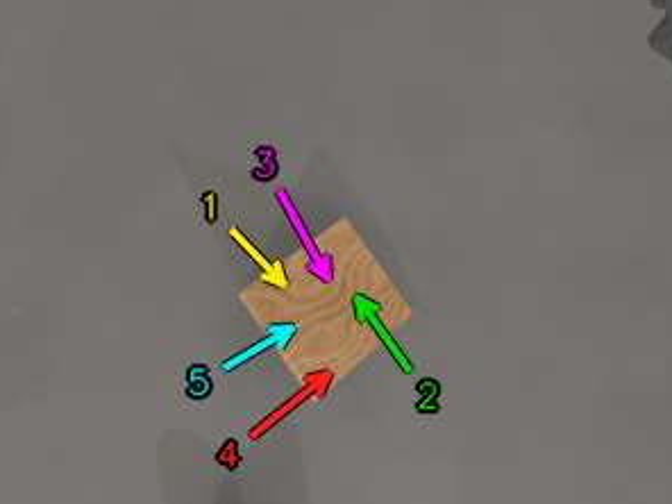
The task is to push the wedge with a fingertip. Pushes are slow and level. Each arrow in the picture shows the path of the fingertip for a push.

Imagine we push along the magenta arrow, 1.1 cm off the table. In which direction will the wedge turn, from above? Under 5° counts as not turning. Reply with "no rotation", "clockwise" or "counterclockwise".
clockwise
